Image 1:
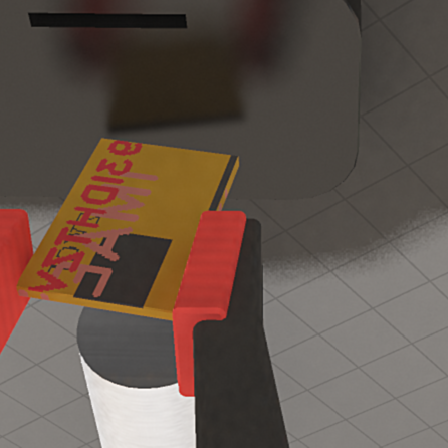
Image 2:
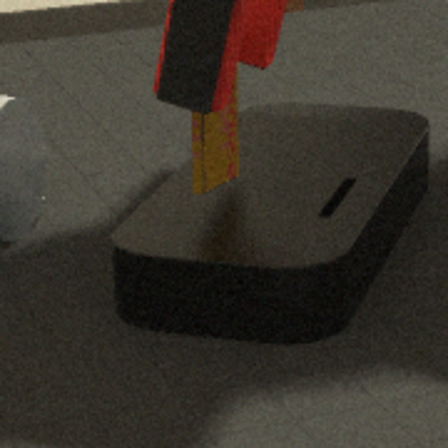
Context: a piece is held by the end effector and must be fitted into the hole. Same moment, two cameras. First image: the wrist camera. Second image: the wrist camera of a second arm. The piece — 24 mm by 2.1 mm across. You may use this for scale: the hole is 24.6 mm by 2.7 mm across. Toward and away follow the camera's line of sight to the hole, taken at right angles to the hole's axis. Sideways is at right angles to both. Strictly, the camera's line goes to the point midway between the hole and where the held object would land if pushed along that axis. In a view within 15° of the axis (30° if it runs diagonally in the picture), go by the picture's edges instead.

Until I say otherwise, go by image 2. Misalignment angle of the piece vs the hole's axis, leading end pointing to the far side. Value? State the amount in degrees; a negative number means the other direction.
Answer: -10.2

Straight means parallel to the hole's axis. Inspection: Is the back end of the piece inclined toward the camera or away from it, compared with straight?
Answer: The back end is inclined 10.2° away from the camera.

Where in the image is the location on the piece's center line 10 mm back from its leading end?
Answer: (215, 135)

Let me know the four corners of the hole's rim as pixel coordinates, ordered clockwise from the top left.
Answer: (345, 177), (358, 178), (329, 218), (316, 217)

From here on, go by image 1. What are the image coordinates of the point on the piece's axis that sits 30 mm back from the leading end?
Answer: (100, 293)

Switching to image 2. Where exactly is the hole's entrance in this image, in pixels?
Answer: (338, 197)

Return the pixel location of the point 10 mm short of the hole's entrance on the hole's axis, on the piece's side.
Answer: (338, 150)

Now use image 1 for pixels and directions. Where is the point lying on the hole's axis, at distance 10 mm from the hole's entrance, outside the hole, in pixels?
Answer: (92, 57)

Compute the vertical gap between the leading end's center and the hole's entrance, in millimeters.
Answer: 4 mm

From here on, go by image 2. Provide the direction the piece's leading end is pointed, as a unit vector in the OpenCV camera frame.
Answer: [0.01, 0.96, 0.29]

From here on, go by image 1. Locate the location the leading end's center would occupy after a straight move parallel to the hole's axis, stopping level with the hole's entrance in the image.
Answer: (173, 137)

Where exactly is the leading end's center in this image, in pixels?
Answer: (170, 150)

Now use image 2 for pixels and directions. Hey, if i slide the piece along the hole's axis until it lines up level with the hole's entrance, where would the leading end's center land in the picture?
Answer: (217, 200)

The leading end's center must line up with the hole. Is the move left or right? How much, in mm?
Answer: right, 25 mm

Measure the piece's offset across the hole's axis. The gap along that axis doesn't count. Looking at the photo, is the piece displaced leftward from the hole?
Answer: Yes

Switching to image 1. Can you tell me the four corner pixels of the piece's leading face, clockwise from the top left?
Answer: (102, 137), (238, 155), (239, 164), (104, 146)

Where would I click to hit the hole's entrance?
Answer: (107, 20)

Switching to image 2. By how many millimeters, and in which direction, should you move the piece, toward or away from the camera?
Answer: 1 mm away from the camera

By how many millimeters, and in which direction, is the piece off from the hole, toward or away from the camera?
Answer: 1 mm toward the camera

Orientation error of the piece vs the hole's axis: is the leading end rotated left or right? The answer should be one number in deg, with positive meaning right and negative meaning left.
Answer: -0.6

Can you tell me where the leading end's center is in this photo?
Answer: (216, 184)

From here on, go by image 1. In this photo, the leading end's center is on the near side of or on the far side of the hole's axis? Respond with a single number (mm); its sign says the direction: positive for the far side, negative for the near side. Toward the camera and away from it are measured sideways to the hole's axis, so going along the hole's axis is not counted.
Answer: +19

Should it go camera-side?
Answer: Yes.
